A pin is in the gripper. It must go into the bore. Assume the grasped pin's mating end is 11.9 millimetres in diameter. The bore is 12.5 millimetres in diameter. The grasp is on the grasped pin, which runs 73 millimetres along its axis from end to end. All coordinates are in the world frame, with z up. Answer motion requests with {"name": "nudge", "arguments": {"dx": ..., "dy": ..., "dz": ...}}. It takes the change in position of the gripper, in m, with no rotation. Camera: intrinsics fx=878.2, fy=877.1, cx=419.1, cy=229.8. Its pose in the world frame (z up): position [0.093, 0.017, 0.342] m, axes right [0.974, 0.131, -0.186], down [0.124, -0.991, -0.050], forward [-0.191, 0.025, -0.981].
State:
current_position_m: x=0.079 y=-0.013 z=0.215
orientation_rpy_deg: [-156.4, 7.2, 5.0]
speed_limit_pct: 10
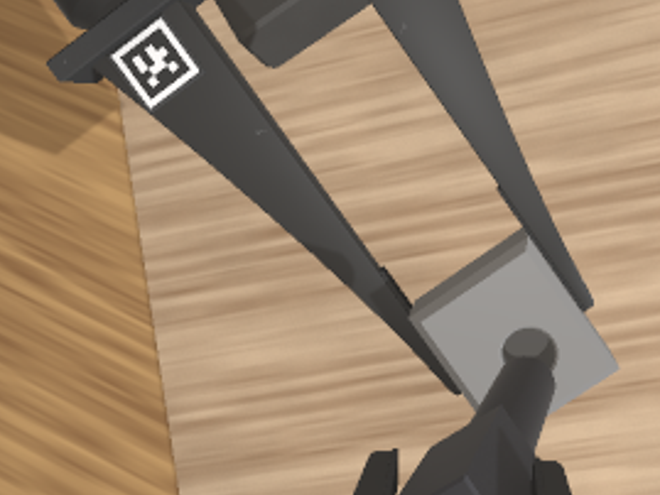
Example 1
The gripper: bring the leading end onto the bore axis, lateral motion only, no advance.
{"name": "nudge", "arguments": {"dx": 0.002, "dy": 0.000, "dz": 0.000}}

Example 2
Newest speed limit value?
10%

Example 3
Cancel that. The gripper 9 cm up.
{"name": "nudge", "arguments": {"dx": 0.000, "dy": 0.000, "dz": 0.090}}
